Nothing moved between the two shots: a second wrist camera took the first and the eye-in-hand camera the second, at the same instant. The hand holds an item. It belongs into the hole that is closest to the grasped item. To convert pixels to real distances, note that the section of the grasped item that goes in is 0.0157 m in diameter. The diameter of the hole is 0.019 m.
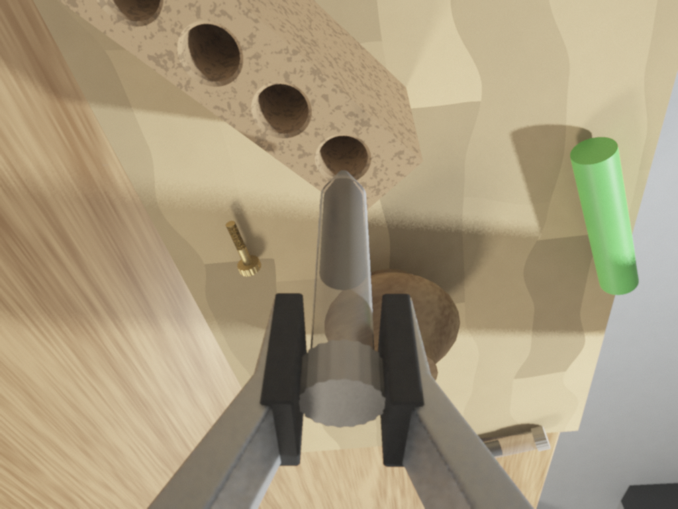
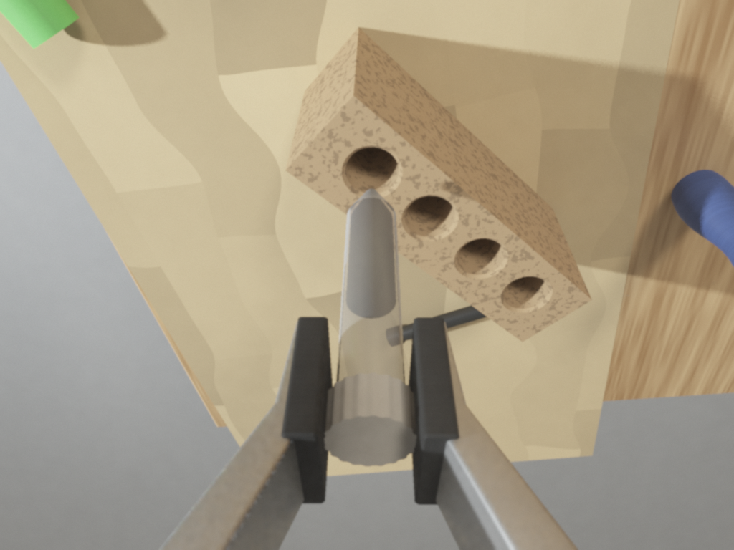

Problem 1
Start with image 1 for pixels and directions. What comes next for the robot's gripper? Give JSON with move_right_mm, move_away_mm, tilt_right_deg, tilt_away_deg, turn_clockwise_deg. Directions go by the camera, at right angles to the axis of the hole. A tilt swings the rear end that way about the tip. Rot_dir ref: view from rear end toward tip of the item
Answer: {"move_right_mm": -0.1, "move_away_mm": 0.8, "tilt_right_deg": 0, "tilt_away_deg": 0, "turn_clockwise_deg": 0}
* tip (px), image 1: (343, 174)
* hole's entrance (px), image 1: (343, 159)
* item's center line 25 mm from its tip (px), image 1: (343, 216)
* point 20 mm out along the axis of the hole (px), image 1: (343, 189)
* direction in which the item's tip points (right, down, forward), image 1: [0.01, -0.66, 0.75]
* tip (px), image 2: (371, 193)
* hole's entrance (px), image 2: (372, 173)
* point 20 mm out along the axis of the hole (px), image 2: (371, 205)
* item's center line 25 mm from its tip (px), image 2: (371, 239)
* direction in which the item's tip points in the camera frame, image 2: [0.01, -0.66, 0.75]
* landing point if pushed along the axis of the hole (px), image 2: (371, 175)
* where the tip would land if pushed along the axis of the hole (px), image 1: (343, 157)
